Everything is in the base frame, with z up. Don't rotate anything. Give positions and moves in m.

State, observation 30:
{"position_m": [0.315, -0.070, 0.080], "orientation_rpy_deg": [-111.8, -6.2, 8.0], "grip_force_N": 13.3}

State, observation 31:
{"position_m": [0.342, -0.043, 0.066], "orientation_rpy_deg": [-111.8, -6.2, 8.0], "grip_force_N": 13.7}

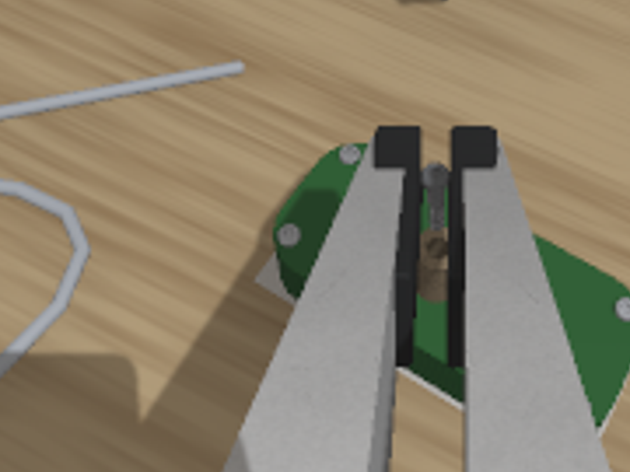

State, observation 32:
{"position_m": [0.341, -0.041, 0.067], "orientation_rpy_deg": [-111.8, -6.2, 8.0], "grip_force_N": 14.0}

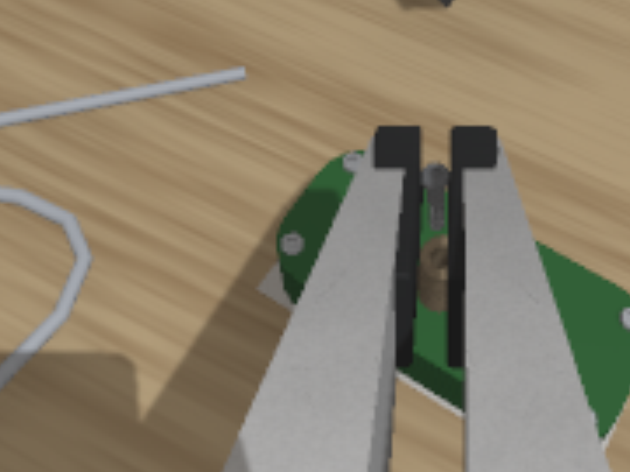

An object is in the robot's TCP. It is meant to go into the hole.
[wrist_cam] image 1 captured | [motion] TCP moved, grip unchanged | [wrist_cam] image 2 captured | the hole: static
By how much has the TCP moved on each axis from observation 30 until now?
[0.026, 0.029, -0.013]
